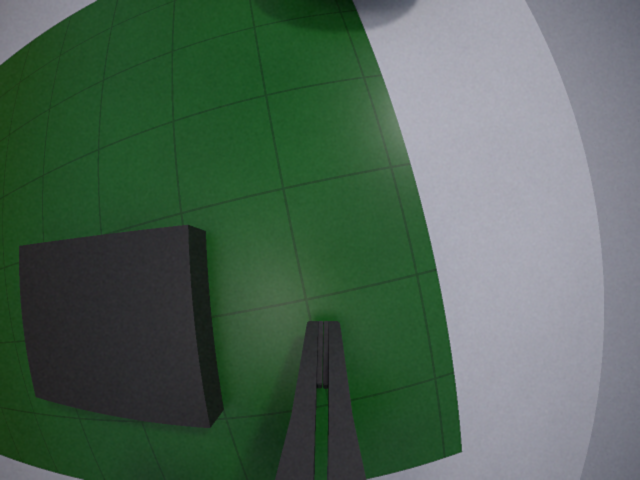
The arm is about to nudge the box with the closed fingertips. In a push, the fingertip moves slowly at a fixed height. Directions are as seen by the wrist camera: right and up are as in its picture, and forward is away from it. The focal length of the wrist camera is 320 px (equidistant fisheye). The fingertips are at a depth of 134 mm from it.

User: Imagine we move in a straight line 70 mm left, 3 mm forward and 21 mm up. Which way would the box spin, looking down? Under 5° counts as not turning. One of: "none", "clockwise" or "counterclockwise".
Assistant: counterclockwise
